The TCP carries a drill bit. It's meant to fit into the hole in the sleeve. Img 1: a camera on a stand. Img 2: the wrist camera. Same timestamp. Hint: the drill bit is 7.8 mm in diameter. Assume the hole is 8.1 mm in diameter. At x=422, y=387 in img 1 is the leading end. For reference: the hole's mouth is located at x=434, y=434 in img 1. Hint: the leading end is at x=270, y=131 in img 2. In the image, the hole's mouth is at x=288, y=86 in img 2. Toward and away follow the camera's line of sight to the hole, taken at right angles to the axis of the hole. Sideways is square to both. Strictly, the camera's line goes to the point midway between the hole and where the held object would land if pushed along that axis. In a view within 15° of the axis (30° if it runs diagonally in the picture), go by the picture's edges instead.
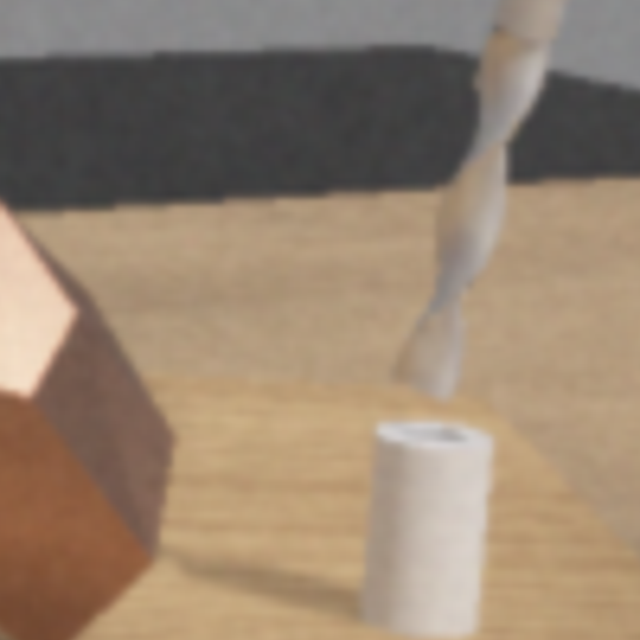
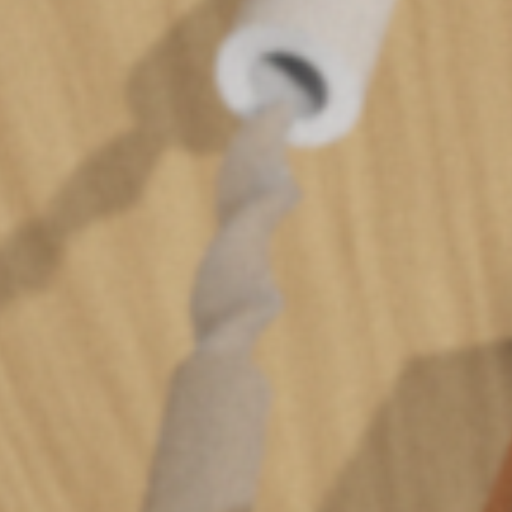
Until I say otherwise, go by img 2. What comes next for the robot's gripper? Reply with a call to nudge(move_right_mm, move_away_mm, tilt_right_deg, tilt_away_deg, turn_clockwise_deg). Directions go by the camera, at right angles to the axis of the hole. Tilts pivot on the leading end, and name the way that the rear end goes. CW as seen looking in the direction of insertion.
nudge(0.1, -2.0, -4, 12, 0)
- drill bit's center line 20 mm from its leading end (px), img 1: x=465, y=231
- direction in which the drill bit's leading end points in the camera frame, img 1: [-0.25, 0.94, 0.22]
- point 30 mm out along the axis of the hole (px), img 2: x=215, y=277
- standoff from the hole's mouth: 5.4 mm
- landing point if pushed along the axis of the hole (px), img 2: x=282, y=100
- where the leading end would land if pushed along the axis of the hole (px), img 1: x=418, y=432
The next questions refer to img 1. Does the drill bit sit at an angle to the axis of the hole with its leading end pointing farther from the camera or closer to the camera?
farther
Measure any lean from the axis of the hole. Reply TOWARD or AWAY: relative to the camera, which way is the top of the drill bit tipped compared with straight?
TOWARD
